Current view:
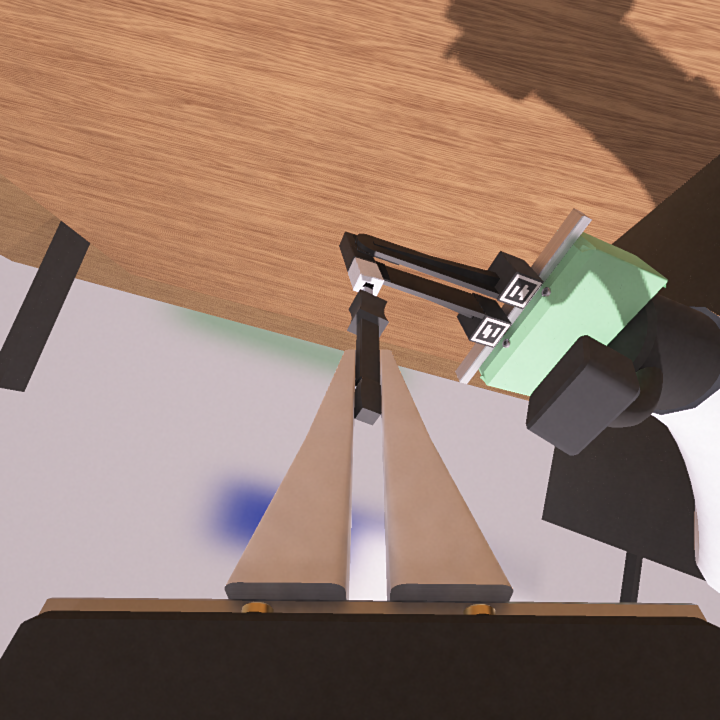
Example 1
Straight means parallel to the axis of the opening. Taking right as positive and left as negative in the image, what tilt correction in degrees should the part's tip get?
-9°
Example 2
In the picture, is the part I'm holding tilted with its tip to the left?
No
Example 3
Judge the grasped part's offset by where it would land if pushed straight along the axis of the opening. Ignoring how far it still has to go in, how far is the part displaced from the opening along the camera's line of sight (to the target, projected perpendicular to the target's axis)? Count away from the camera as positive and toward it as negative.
-0.8 mm
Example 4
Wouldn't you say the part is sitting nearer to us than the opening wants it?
Yes
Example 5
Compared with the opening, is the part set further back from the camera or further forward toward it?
Further forward
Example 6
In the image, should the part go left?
No
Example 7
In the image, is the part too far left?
Yes
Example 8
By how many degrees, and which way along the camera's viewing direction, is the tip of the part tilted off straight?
8° away from the camera
